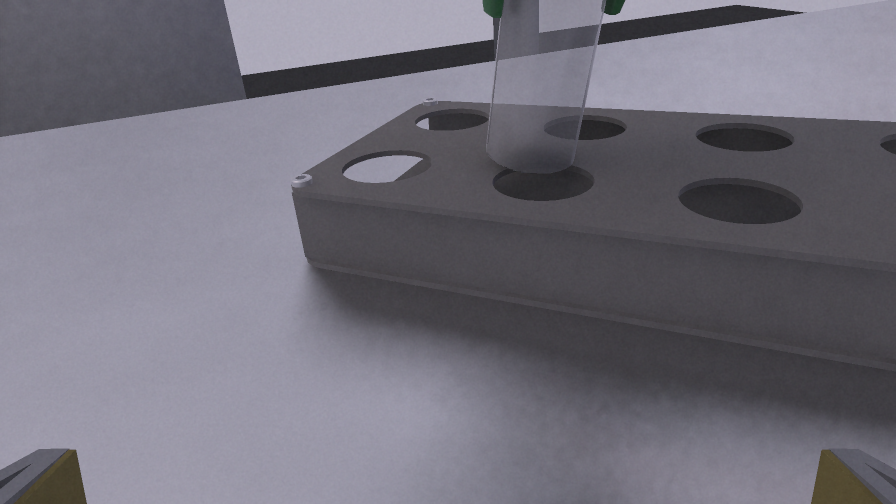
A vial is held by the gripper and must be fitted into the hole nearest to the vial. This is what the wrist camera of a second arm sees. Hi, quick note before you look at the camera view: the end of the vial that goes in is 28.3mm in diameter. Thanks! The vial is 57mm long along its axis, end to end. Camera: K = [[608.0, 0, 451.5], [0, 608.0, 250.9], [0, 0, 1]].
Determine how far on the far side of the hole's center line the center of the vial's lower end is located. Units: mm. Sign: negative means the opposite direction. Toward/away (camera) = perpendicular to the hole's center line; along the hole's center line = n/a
15.3
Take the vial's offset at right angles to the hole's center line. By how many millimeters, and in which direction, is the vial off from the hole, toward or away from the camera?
15.3 mm away from the camera
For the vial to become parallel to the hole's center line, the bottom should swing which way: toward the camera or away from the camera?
toward
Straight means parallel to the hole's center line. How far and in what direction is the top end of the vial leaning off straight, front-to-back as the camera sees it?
5.2° toward the camera
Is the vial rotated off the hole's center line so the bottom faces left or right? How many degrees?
left, 8.6°
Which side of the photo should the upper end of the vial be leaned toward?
The left.
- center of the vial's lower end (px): (529, 155)
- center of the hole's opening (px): (542, 180)
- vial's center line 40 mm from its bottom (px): (549, 27)
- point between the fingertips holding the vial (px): (553, 14)
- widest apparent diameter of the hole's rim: 102 px
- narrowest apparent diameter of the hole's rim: 38 px
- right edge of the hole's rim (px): (594, 179)
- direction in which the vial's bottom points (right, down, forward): [-0.07, 0.82, 0.57]
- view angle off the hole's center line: 67.8°
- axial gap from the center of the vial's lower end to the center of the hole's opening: 2.4 mm
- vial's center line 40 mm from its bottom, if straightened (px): (528, 24)
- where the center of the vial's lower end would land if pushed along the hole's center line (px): (529, 162)
